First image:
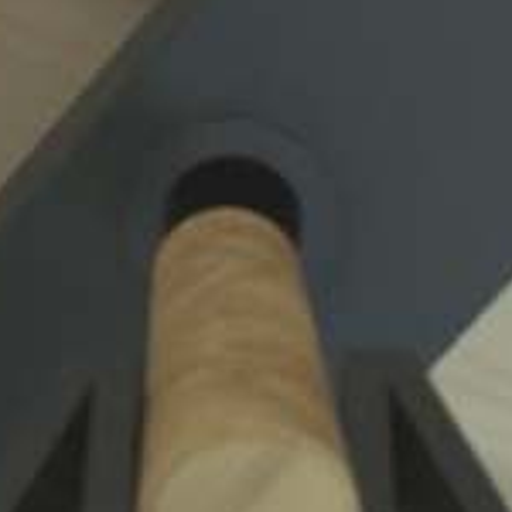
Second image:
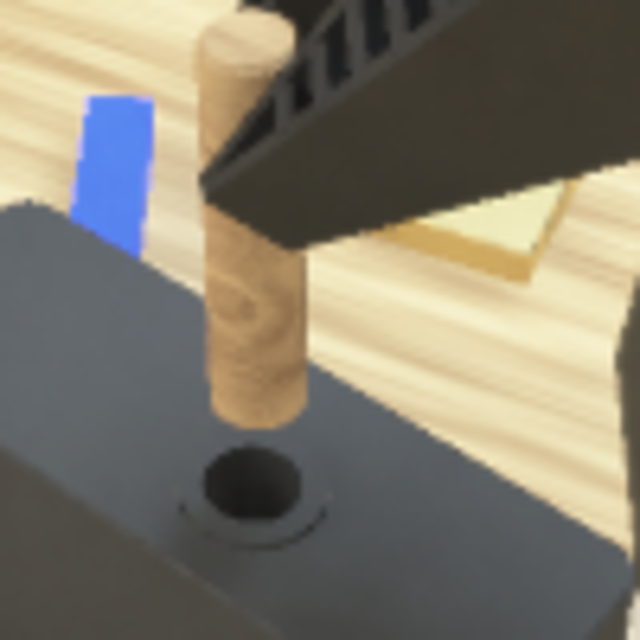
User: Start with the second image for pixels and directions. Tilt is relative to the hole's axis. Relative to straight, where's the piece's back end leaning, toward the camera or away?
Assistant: It's leaning away from the camera.
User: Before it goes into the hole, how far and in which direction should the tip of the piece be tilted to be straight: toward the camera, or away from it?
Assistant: 2.2° away from the camera
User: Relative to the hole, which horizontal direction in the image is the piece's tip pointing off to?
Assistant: Right
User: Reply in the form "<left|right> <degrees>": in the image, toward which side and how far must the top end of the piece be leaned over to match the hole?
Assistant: right 2.9
